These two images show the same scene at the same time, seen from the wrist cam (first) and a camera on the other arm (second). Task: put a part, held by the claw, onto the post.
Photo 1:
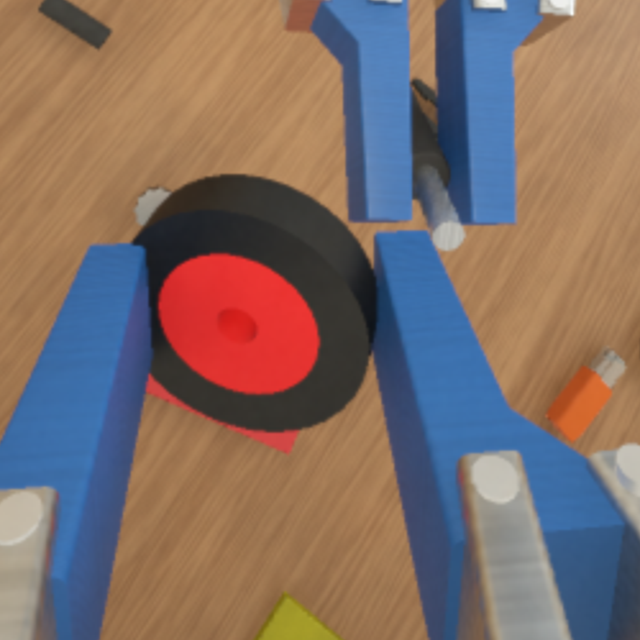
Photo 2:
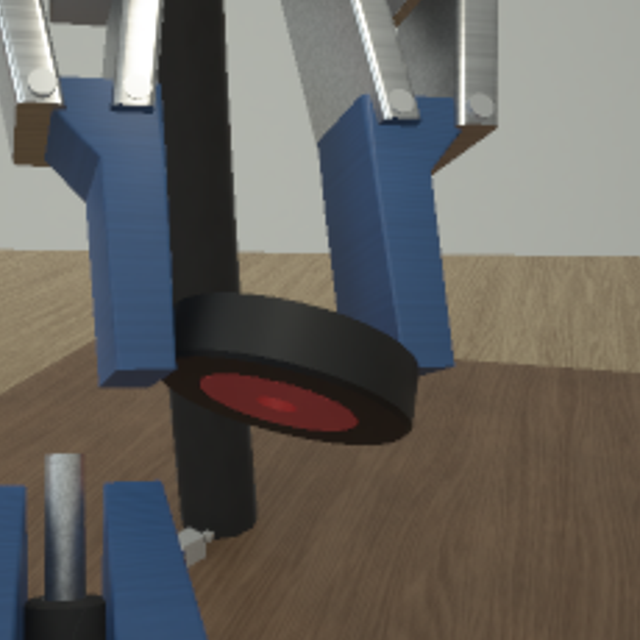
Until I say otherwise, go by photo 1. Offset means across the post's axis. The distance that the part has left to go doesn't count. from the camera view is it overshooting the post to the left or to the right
to the left
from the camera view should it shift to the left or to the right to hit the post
to the right
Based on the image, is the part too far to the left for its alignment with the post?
Yes
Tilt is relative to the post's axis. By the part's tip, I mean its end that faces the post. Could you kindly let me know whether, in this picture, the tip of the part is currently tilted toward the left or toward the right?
The tip is tilted toward the right.
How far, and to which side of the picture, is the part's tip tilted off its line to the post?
19° to the right
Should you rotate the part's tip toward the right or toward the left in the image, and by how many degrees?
Toward the left, 19°
